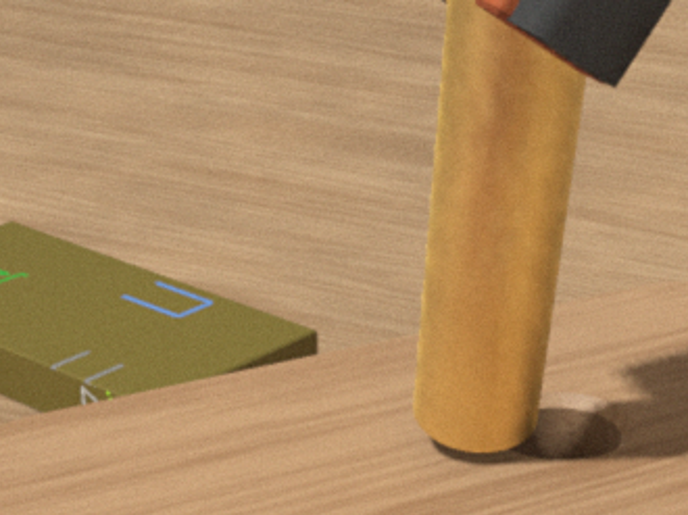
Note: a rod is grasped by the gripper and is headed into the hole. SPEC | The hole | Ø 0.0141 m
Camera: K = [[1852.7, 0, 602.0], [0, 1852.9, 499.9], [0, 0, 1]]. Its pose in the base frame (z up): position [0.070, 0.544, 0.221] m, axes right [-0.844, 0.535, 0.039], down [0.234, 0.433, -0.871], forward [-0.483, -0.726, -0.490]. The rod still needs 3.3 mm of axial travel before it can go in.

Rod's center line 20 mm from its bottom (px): (492, 260)
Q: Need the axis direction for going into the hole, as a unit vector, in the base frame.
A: [0.00, 0.00, -1.00]
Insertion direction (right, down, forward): [-0.04, 0.87, 0.49]
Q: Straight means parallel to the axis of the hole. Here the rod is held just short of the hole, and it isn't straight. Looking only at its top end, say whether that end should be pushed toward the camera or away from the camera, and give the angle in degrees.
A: Away from the camera, 13°
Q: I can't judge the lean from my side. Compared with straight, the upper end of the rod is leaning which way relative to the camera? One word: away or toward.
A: toward
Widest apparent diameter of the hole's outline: 125 px
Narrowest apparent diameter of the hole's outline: 57 px
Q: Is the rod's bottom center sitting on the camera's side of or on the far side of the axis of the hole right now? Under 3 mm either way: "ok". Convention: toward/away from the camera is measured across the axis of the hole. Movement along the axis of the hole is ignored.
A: Camera's side
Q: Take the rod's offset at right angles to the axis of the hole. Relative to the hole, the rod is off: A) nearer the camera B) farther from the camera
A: A
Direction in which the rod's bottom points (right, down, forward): [-0.13, 0.74, 0.66]
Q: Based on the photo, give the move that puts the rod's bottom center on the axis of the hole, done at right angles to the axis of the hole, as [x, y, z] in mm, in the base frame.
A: [-9.9, 1.6, 0.0]
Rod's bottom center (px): (475, 411)
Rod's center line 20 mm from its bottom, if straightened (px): (476, 239)
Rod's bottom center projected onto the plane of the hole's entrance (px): (475, 438)
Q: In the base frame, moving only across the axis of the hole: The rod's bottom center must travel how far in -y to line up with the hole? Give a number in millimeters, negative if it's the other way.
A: -1.6
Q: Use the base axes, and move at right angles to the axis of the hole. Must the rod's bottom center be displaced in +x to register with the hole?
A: No
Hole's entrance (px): (559, 424)
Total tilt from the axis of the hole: 14°
